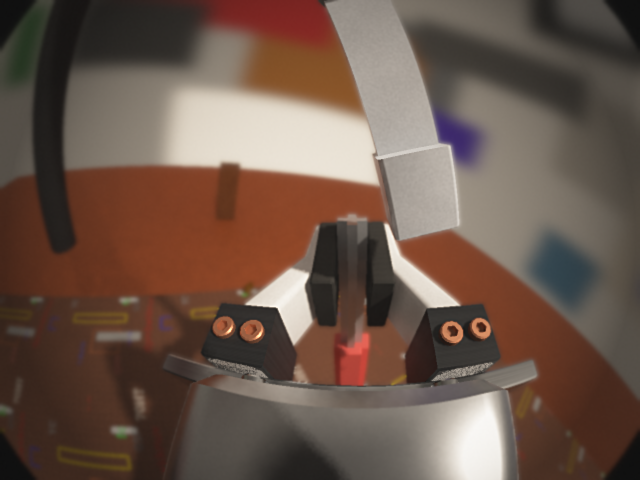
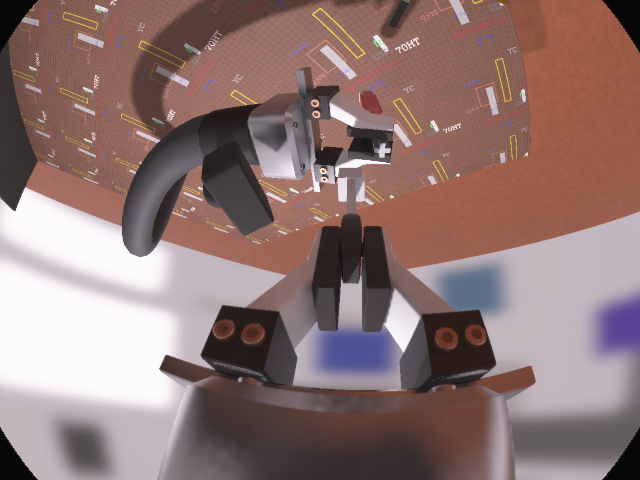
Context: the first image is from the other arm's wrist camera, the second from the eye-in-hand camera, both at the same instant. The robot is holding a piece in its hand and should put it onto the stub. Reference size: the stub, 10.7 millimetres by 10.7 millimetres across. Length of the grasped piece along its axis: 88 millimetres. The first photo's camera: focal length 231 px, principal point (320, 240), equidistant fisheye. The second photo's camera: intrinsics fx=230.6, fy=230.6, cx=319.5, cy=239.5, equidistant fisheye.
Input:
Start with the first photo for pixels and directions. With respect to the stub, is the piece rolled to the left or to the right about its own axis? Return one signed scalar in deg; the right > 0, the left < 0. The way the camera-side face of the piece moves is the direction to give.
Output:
0
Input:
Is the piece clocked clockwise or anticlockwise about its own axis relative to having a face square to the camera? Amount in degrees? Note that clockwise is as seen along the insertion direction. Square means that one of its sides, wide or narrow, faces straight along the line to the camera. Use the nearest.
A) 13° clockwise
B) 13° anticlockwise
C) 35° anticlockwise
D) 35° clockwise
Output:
B
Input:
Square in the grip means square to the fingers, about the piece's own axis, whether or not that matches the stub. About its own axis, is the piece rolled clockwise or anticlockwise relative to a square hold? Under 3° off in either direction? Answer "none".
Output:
none
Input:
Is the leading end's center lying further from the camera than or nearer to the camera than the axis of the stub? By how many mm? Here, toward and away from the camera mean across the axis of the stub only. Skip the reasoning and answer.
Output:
18.7 mm nearer
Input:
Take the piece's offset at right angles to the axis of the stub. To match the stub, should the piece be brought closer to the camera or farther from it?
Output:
Farther
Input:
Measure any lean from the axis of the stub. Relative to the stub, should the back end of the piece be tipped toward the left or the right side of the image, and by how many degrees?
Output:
Toward the right side, 13 degrees
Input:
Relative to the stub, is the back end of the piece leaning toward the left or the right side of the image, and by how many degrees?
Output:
Toward the left side, 13 degrees
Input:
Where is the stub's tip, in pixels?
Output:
(352, 219)
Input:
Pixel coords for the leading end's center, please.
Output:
(420, 221)
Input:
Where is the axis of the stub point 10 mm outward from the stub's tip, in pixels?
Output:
(351, 191)
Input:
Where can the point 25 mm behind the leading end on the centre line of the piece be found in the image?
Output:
(400, 122)
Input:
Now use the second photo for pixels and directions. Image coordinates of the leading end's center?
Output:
(351, 178)
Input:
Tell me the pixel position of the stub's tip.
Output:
(382, 150)
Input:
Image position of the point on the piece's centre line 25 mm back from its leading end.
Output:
(351, 194)
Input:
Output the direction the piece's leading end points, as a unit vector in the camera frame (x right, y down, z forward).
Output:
[0.11, -0.61, 0.78]
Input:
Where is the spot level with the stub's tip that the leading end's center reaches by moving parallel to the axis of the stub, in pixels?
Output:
(350, 172)
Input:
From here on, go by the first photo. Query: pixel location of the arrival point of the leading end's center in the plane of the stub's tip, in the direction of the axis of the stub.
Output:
(417, 247)
